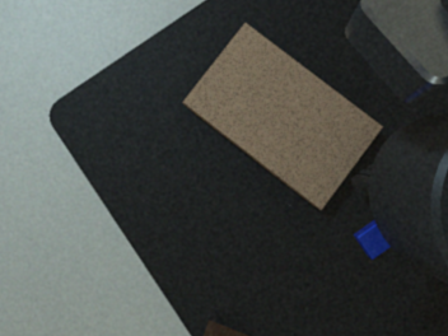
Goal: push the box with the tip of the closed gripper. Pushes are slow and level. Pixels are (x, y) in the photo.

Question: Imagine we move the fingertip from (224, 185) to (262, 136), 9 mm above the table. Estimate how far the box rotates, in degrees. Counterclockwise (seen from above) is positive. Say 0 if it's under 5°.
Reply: 0
